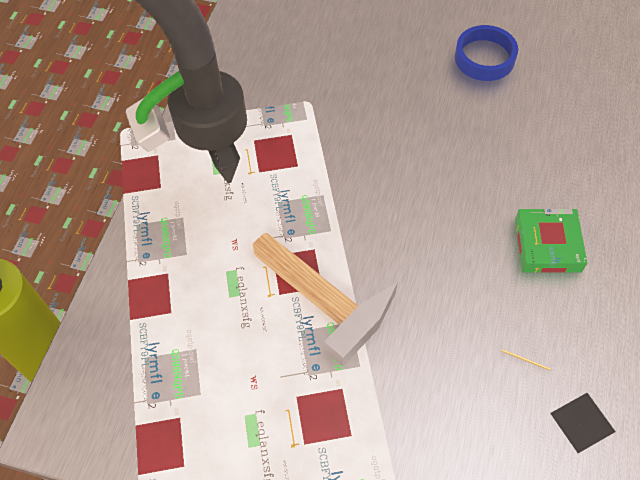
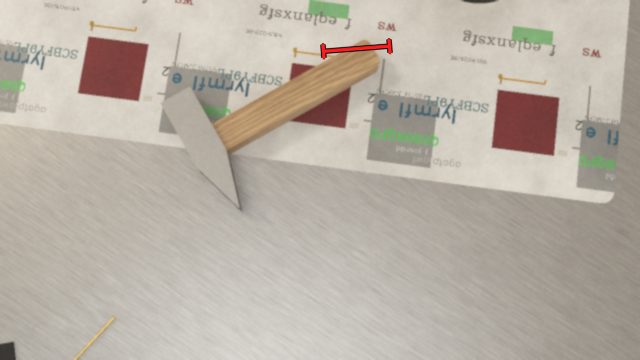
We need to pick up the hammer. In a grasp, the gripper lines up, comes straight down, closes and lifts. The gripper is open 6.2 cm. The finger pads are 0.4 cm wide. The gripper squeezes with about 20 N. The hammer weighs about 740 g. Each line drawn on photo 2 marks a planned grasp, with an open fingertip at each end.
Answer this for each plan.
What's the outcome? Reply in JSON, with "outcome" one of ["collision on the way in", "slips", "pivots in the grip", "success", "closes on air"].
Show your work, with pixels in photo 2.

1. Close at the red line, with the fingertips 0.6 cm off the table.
Open fingertips: (323, 51) and (389, 46)
Way in: clear.
The fingers overlap it by 1.7 cm from their tips.
They meet a corner or a slope.
That's too steep for friction to hold.
Answer: {"outcome": "slips"}
